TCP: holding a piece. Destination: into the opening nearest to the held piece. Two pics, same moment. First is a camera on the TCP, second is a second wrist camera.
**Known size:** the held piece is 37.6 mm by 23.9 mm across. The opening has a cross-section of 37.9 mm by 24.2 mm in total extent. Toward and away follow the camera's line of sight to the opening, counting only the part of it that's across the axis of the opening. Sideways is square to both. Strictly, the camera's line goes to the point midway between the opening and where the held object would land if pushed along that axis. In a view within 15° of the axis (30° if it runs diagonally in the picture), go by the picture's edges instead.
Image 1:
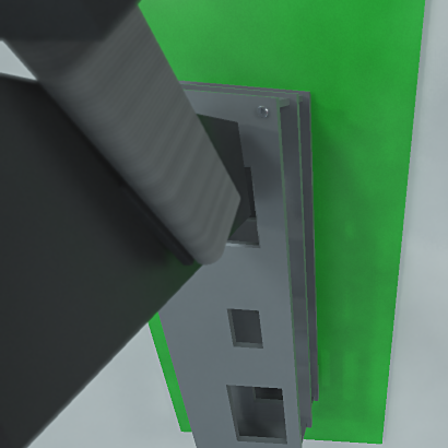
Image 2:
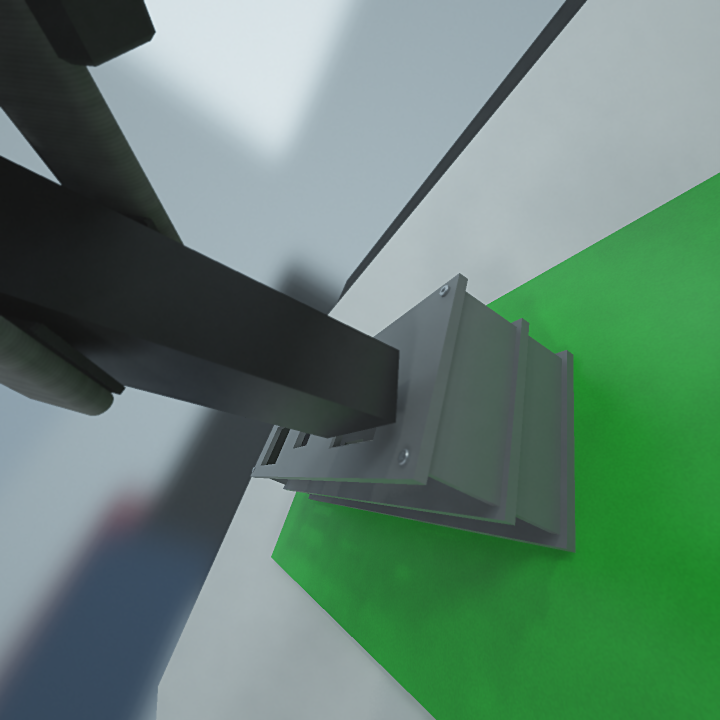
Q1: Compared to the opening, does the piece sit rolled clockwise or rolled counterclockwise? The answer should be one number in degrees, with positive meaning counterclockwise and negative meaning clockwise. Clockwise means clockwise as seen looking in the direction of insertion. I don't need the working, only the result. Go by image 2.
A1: 4

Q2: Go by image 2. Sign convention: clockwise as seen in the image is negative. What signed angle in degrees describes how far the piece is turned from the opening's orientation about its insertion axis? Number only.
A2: 4

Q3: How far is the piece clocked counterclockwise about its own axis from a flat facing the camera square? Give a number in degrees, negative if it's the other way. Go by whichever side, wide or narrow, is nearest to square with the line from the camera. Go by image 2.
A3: 24

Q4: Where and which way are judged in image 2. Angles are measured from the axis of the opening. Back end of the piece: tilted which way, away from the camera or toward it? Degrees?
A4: Toward the camera, 13°

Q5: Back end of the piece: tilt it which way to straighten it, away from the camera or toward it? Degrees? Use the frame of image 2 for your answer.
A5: Away from the camera, 13°

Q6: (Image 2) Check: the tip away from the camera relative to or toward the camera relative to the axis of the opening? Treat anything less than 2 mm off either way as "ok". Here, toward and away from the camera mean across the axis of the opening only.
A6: Toward

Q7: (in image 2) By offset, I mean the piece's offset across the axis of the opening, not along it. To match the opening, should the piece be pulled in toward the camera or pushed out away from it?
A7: Pushed out

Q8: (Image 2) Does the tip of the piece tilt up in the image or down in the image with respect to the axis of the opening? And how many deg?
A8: Up, 7 degrees
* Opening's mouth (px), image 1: (227, 207)
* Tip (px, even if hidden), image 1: (214, 170)
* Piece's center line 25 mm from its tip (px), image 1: (194, 176)
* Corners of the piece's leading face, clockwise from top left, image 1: (177, 125), (235, 125), (248, 211), (195, 214)
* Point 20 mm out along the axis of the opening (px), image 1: (206, 223)
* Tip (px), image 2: (363, 398)
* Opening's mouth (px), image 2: (358, 414)
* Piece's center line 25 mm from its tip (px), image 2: (300, 376)
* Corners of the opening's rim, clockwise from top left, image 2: (348, 397), (390, 377), (372, 438), (330, 446)
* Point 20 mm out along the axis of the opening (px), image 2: (314, 393)
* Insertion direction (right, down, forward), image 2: [0.84, 0.47, 0.28]
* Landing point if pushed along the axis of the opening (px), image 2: (380, 407)
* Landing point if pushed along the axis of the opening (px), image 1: (222, 166)
